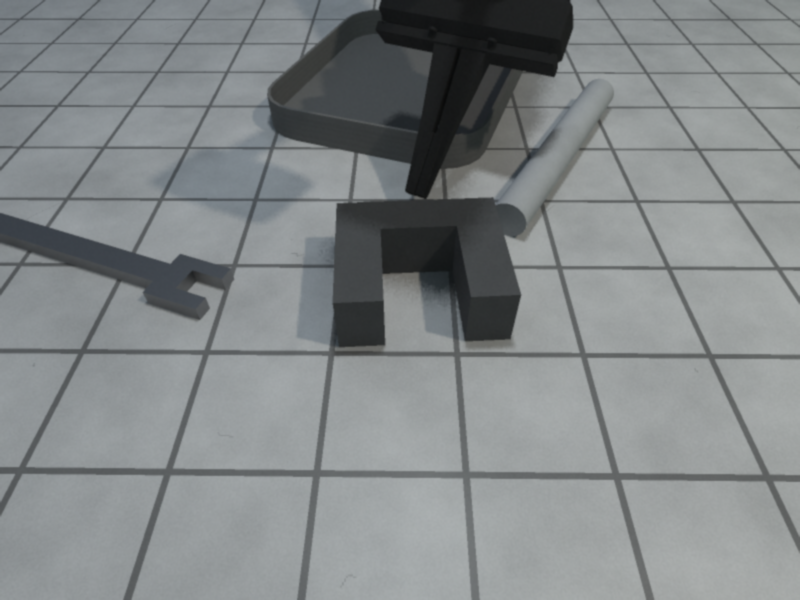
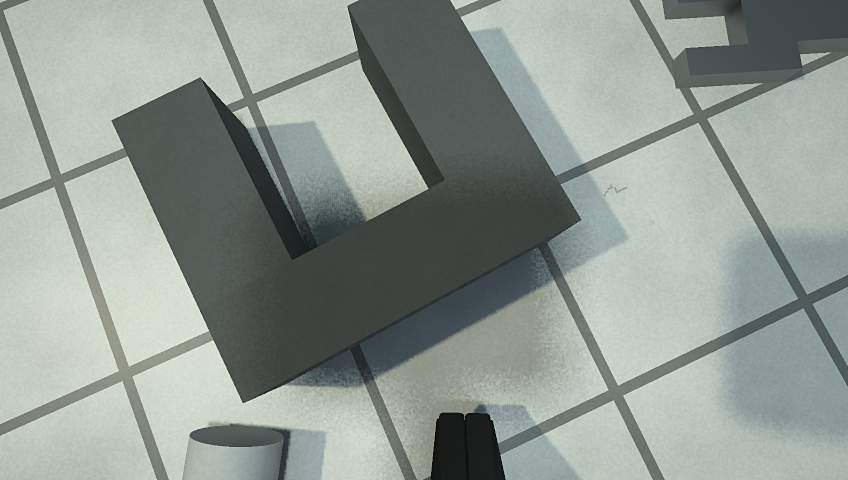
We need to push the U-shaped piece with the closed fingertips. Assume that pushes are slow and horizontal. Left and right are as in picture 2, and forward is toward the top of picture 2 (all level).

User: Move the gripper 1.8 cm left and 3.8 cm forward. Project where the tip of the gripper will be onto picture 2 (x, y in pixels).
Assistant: (387, 260)

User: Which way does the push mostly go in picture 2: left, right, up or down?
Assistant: up

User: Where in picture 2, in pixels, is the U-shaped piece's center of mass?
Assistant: (361, 204)

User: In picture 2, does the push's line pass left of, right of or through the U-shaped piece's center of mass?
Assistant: Through it

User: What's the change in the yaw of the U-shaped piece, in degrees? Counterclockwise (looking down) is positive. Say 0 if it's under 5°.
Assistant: 0
